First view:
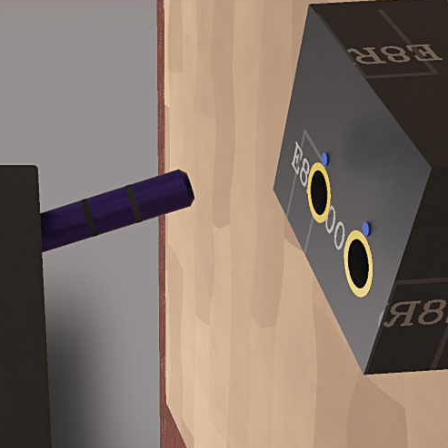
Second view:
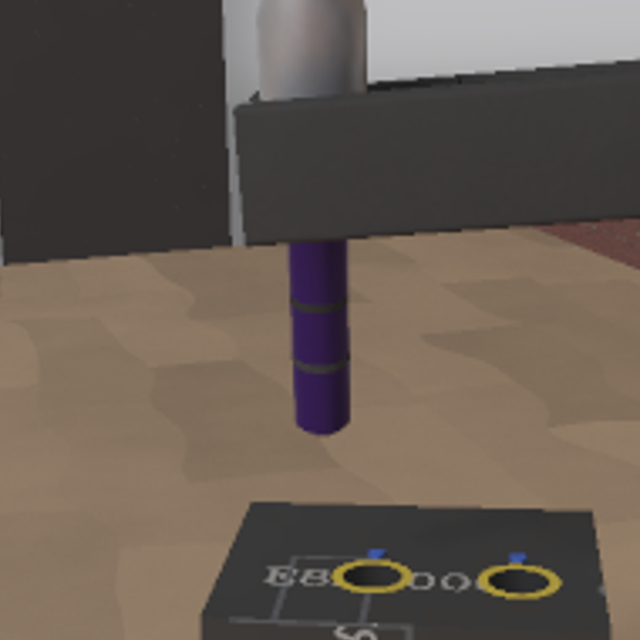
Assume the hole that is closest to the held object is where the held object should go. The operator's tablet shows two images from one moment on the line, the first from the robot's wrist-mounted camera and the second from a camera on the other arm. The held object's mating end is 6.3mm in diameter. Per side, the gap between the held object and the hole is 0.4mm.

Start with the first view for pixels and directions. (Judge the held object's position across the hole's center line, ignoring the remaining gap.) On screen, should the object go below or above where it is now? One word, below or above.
below
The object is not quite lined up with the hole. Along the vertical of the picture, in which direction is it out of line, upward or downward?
Upward
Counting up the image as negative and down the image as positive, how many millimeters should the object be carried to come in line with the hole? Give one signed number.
+2.3 mm
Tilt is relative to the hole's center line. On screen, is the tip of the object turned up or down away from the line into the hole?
up
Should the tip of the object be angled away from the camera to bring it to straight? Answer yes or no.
yes
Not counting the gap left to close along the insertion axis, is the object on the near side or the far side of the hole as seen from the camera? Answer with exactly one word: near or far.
far
